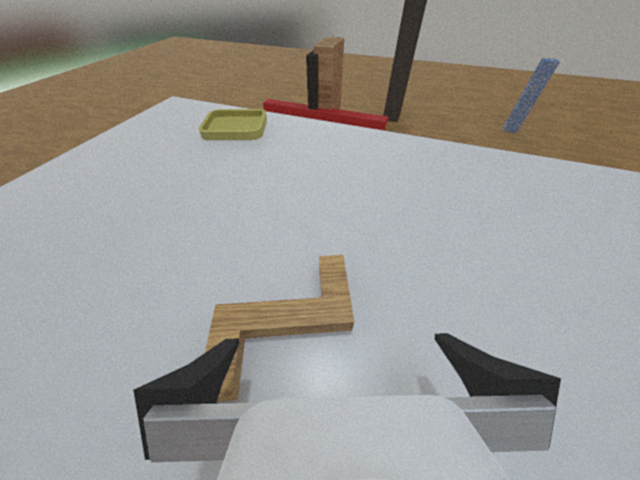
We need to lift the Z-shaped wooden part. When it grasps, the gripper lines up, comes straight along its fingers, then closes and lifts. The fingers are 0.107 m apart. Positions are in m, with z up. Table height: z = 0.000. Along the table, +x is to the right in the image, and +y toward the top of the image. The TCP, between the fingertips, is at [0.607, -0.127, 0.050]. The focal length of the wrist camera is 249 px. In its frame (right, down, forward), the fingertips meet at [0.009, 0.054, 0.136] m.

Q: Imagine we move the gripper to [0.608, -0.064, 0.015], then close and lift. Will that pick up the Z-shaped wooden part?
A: Yes.

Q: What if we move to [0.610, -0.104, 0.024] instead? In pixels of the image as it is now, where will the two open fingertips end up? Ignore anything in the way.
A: [261, 319] and [416, 315]

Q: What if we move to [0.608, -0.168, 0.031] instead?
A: [233, 437] and [446, 431]

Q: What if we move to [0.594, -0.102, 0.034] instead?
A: [234, 310] and [395, 306]

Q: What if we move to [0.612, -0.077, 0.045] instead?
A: [264, 268] and [418, 265]

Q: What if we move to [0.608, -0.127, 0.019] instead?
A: [253, 357] and [419, 352]

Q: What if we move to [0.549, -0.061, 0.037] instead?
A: [184, 257] and [326, 255]
